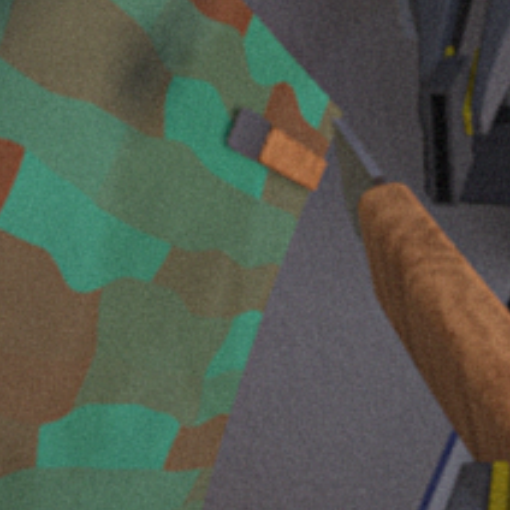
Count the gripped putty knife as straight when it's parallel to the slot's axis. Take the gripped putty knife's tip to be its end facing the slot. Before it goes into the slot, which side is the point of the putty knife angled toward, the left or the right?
It's angled toward the left.
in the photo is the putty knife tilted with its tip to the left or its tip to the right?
left
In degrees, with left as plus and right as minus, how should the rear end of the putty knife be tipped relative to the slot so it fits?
+33°
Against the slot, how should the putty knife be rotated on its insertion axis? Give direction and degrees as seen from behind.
Clockwise 3°
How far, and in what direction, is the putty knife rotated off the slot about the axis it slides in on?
3 degrees counterclockwise
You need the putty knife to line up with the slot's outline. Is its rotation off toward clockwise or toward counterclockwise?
It's off toward counterclockwise.
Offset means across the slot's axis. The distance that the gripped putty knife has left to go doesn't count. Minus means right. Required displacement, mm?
-19.3 mm
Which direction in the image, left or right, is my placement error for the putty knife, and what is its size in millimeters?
Left, 19.3 mm
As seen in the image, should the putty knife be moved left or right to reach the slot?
Right
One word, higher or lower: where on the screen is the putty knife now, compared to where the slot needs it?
higher
